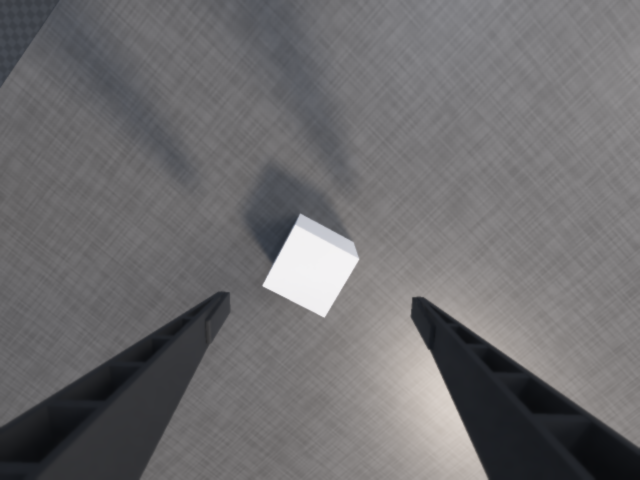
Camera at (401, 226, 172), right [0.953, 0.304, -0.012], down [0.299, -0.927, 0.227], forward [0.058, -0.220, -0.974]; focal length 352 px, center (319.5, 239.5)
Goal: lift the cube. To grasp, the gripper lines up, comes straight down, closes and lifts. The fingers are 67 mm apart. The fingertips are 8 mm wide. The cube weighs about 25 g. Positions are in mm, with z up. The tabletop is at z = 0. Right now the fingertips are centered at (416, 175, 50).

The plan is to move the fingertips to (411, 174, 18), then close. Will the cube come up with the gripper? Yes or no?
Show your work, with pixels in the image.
Open fingertips: (238, 273) and (384, 277)
Their height above the table: 18 mm
Way in: clear.
The fingers overlap it by 12 mm from their tips.
Width at the pads: 35 mm
Once gripped, the pads press on it about 15° from head-on.
Weight: about 25 g
Center of mass: (311, 262), 7 mm horizontally from the middle of where it's gripped
The pads can hold that.
Answer: Yes
